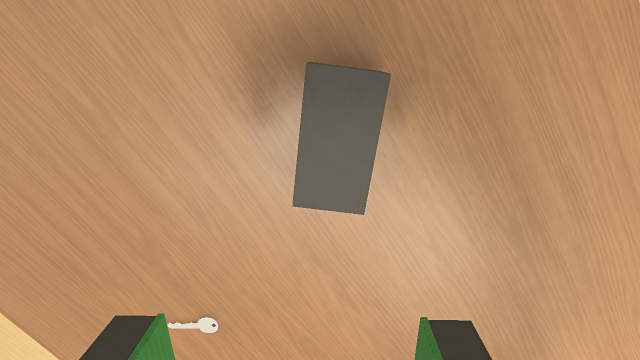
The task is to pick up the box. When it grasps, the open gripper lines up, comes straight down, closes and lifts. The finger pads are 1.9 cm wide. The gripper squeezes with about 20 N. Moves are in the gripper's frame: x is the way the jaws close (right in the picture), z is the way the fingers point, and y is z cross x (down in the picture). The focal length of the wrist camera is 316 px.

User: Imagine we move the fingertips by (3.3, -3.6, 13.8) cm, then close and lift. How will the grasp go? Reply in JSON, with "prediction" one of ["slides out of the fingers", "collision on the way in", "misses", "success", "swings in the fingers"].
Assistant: {"prediction": "collision on the way in"}
